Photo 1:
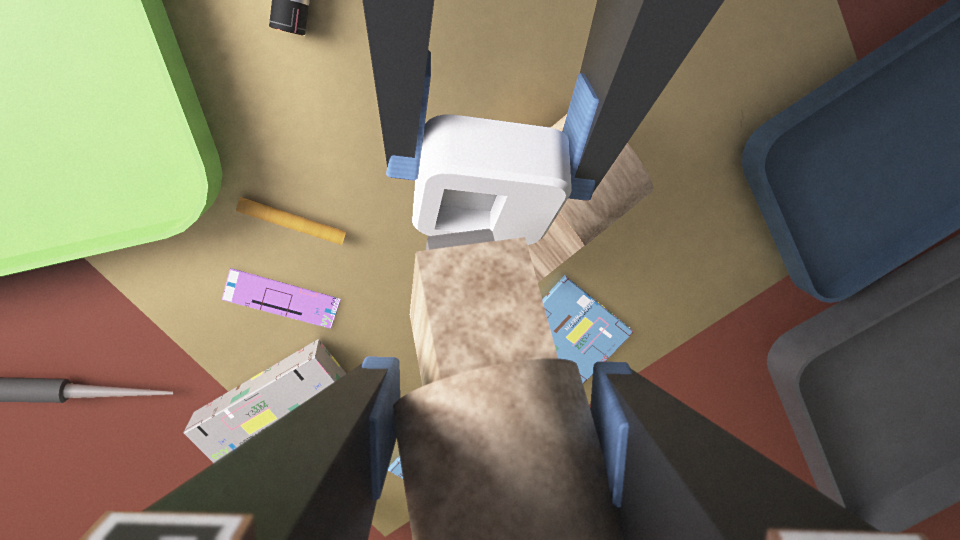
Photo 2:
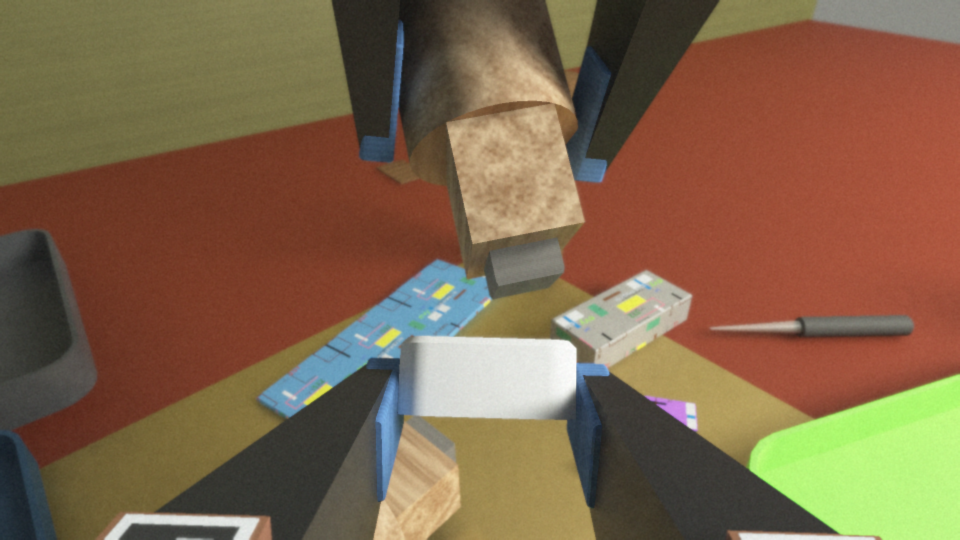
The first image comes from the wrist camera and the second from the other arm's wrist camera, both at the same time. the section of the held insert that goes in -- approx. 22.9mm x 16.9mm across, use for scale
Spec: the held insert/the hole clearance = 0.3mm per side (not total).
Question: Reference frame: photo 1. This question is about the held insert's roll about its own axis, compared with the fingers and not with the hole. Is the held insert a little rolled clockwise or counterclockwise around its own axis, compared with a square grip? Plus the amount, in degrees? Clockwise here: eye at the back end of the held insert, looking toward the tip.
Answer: 8.5 degrees clockwise
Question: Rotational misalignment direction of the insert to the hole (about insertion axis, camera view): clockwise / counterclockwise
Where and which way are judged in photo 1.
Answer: counterclockwise
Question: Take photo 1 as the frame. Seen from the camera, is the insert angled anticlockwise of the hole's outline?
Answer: Yes
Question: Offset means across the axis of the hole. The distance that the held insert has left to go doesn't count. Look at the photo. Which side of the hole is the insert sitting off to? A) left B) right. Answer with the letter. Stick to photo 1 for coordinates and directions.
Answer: A
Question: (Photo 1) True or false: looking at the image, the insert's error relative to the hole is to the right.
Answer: False
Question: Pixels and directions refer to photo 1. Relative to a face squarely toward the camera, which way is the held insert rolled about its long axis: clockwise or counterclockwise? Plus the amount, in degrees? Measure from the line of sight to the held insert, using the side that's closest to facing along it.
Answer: 11.1 degrees clockwise
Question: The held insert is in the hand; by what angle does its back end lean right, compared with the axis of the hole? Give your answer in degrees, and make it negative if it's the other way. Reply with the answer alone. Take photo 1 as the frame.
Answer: 13.5
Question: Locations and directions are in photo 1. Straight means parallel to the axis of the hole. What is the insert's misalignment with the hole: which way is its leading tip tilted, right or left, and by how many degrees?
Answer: Left, 13.5 degrees
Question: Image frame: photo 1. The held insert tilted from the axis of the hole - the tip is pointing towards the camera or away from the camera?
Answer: towards
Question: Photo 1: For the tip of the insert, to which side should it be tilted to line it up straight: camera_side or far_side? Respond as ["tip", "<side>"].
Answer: ["tip", "far_side"]
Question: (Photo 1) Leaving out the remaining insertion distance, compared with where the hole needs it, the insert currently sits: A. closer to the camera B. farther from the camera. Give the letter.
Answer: A
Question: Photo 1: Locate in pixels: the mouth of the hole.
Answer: (468, 213)
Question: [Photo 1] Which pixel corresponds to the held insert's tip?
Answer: (454, 250)
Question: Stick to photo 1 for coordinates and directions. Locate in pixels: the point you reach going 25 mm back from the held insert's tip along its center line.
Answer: (473, 338)
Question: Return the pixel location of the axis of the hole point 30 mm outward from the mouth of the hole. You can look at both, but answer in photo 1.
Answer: (465, 311)
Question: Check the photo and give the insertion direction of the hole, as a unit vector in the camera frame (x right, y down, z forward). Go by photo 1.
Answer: [0.03, -0.91, 0.41]
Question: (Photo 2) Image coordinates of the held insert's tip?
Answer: (525, 287)
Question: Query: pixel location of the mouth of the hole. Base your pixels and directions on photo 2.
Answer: (506, 344)
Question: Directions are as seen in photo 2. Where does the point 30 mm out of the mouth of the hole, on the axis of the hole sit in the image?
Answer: (508, 232)
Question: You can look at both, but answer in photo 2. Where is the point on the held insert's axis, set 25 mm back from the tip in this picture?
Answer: (504, 196)
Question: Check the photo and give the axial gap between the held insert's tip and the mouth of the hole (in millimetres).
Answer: 14.5
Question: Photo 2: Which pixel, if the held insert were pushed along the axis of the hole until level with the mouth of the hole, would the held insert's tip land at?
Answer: (524, 343)
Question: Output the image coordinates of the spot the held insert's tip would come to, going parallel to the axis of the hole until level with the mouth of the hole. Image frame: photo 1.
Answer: (456, 204)
